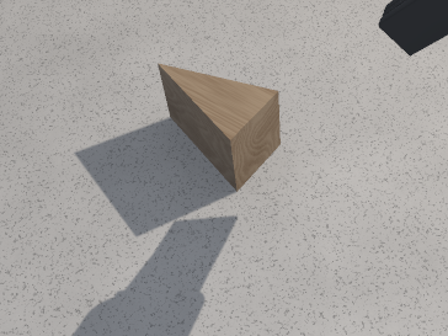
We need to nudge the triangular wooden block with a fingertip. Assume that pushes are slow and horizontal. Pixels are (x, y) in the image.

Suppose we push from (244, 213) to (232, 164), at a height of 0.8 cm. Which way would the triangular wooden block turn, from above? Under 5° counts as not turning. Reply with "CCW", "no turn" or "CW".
no turn
